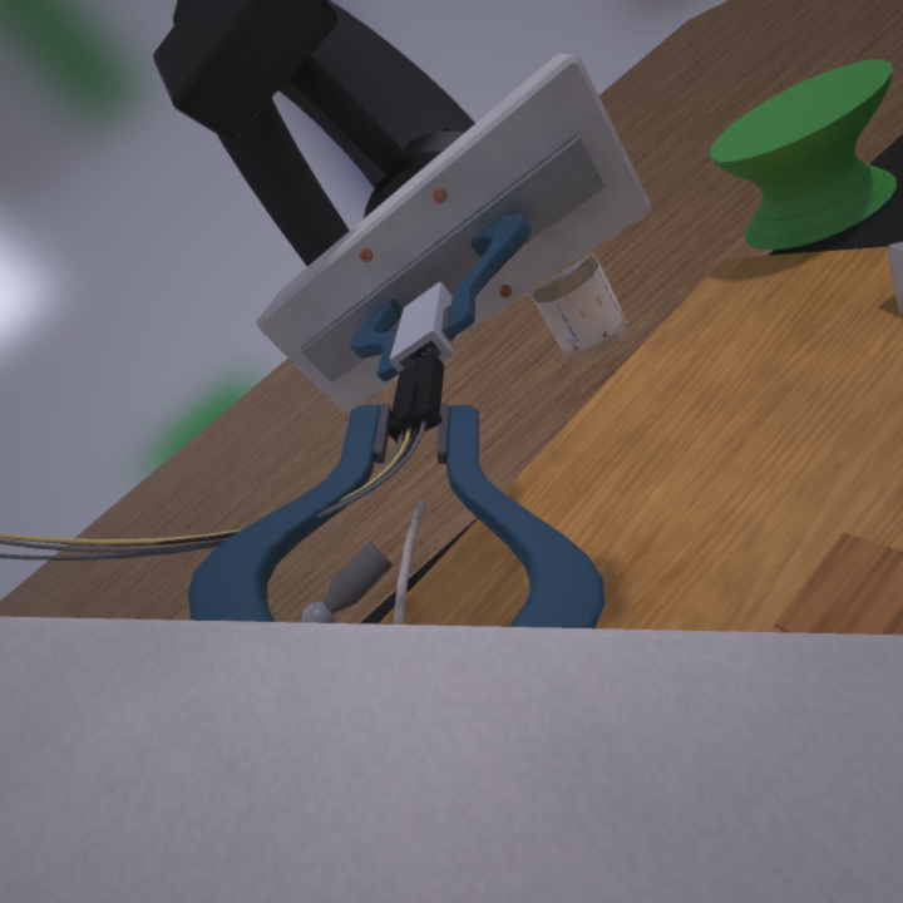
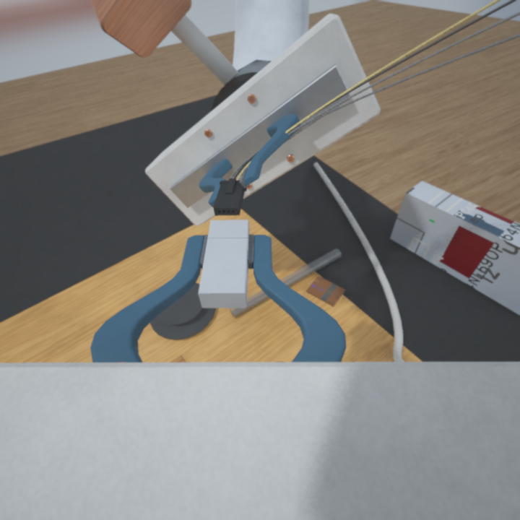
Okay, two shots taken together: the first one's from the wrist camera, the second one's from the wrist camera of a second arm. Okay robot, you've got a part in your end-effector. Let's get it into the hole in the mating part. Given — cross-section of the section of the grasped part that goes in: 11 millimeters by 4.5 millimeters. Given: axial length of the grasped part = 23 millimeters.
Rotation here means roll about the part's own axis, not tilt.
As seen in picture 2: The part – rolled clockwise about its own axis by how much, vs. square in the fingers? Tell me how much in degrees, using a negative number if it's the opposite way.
32
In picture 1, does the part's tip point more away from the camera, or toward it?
away
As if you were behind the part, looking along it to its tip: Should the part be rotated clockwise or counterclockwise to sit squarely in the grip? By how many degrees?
clockwise, 32°
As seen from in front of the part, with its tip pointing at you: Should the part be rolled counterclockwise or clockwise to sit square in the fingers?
counterclockwise
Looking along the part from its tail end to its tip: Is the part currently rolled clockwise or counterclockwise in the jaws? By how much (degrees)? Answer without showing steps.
counterclockwise, 32°
